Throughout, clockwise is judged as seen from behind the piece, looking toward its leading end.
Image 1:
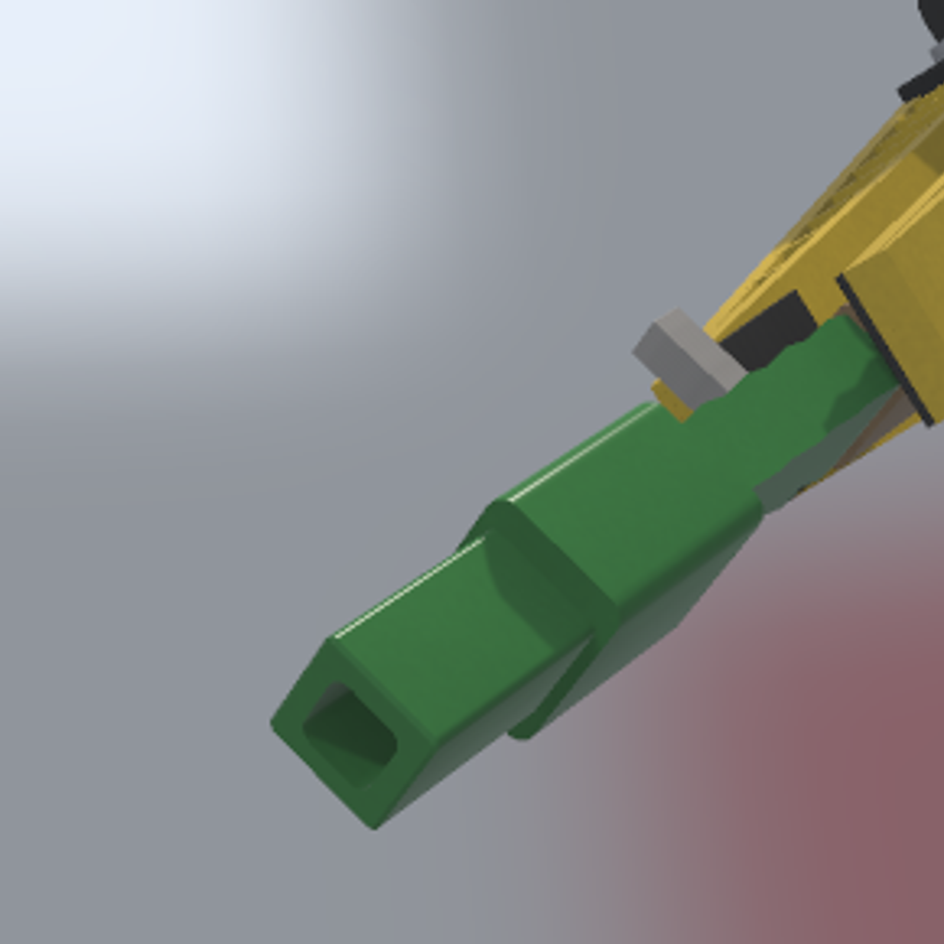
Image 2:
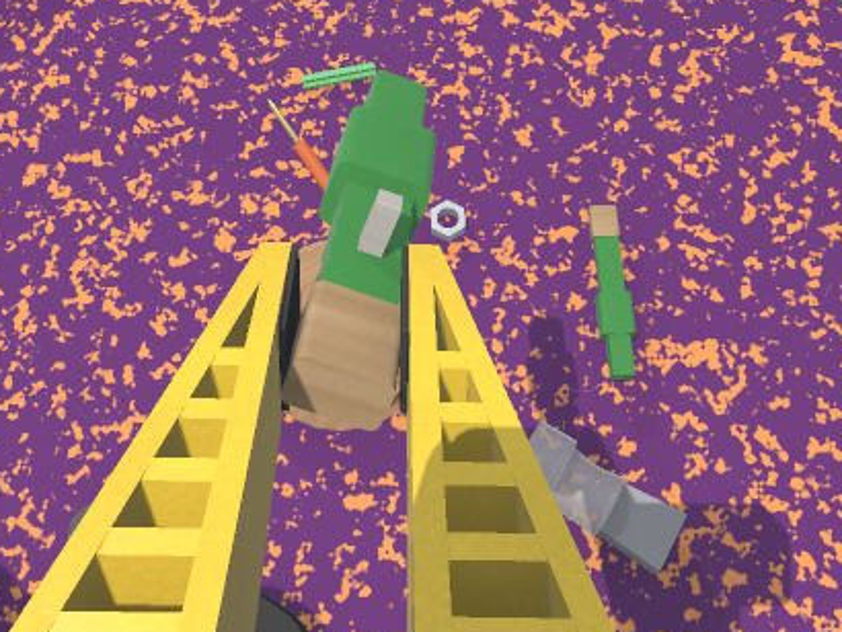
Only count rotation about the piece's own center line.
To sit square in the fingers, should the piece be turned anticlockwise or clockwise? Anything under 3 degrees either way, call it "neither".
Anticlockwise

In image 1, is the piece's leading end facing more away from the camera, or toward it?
Toward

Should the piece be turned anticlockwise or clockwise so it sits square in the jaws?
Anticlockwise

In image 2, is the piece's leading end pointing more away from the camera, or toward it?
Away
